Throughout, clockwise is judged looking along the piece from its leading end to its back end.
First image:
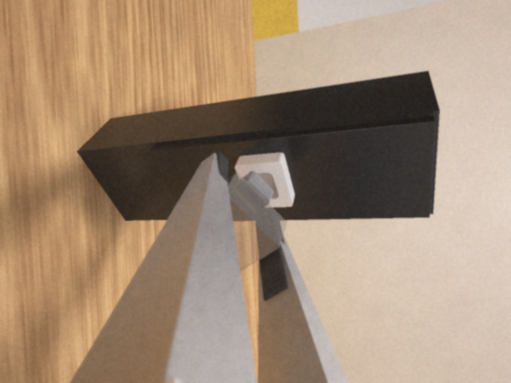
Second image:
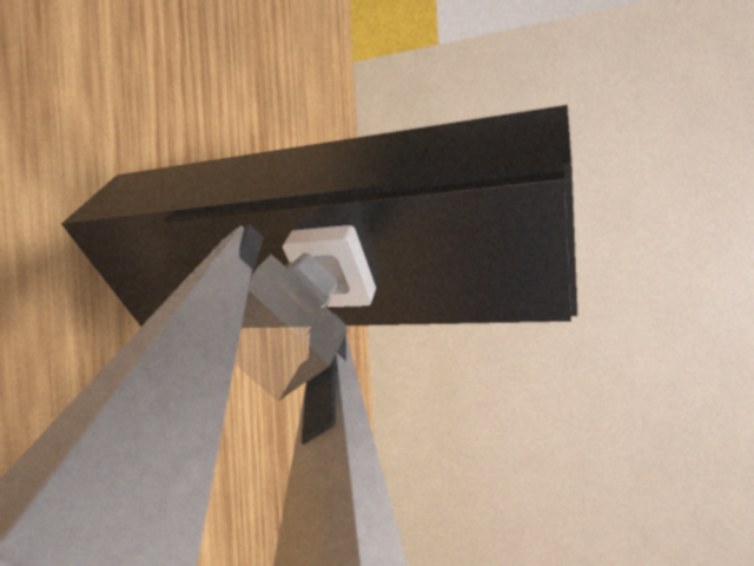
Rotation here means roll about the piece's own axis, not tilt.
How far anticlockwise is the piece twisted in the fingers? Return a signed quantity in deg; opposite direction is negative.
-10

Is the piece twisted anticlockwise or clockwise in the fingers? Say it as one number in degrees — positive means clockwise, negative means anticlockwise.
10

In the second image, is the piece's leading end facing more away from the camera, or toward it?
away

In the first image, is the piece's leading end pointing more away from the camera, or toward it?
away
